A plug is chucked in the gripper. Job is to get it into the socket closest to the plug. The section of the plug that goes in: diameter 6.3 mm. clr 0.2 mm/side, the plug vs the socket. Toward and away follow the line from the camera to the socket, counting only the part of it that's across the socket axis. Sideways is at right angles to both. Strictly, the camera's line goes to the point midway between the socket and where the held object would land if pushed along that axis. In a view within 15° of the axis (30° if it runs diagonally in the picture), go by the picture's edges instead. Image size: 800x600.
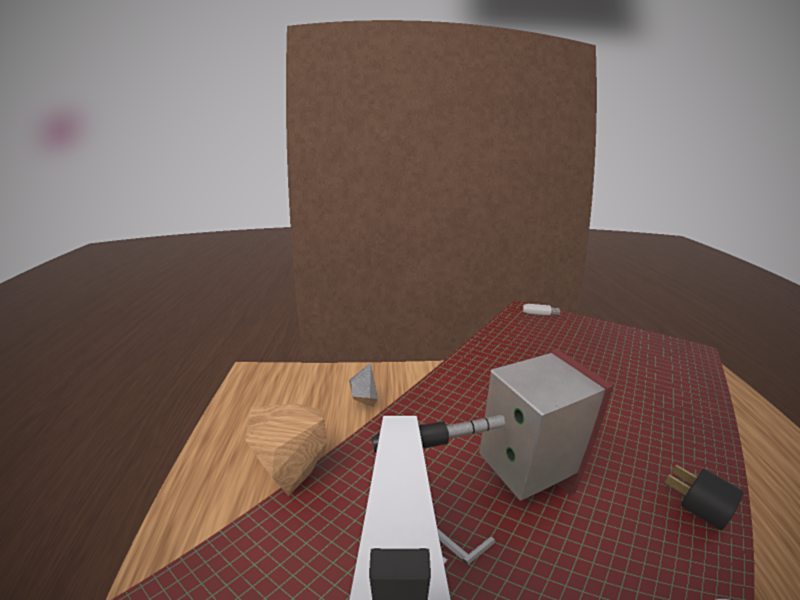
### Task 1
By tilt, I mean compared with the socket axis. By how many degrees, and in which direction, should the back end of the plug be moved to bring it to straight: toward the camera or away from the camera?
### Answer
6°, toward the camera
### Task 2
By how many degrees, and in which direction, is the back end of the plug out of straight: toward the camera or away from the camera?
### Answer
6°, away from the camera
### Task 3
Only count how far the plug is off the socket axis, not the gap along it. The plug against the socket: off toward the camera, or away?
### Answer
away
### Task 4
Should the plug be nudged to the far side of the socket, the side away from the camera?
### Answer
No
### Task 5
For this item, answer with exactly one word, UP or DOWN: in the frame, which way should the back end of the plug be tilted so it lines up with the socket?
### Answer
DOWN
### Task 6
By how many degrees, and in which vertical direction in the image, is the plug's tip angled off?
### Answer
6° down
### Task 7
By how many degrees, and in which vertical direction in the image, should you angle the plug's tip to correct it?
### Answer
6° up
